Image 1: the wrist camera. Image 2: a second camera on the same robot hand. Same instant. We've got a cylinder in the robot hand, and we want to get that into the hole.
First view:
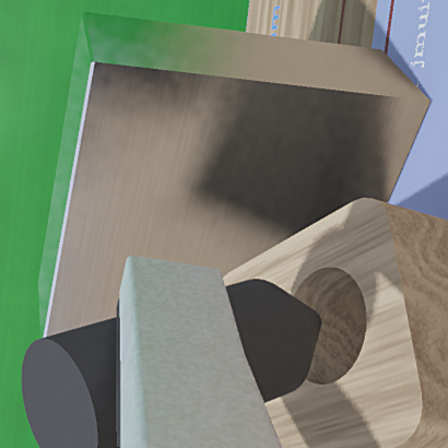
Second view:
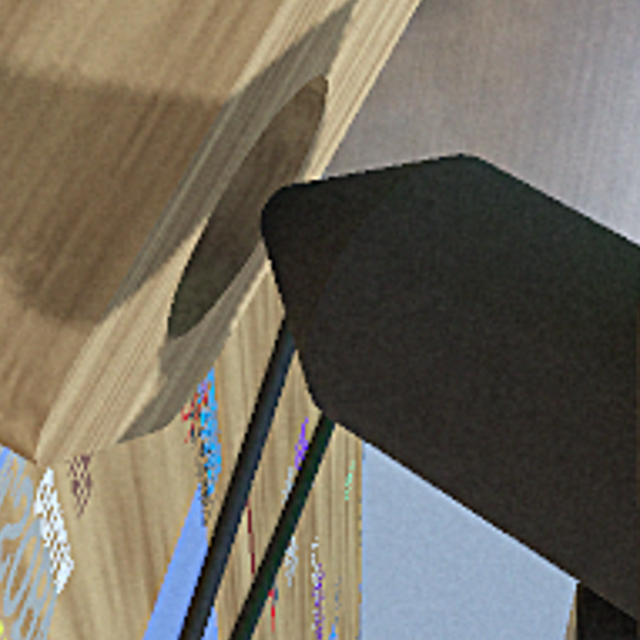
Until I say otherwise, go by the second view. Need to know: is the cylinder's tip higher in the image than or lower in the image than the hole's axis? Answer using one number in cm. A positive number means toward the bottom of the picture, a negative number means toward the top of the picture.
-0.1

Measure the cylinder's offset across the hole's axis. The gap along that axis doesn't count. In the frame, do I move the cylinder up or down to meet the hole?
down

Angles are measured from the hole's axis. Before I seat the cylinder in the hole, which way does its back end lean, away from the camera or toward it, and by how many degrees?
Toward the camera, by 23 degrees.

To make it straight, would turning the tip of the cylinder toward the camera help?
Yes

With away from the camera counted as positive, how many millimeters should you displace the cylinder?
-1 mm

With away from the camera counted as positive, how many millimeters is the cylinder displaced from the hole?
1 mm

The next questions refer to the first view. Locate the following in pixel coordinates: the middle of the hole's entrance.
(323, 324)

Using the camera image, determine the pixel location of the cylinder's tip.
(312, 320)

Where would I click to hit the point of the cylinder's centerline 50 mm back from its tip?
(87, 397)

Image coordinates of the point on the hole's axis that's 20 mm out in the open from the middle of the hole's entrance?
(234, 307)

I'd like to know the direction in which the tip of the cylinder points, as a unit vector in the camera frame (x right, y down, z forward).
[0.81, -0.14, 0.57]

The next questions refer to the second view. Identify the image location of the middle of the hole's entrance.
(250, 206)

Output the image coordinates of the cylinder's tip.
(279, 210)

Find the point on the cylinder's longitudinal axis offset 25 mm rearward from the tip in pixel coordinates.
(554, 375)

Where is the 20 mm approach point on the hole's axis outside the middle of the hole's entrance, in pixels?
(495, 342)

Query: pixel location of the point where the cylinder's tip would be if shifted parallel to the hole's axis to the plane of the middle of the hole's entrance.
(257, 198)

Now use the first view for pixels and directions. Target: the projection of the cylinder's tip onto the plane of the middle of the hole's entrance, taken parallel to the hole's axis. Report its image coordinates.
(320, 321)
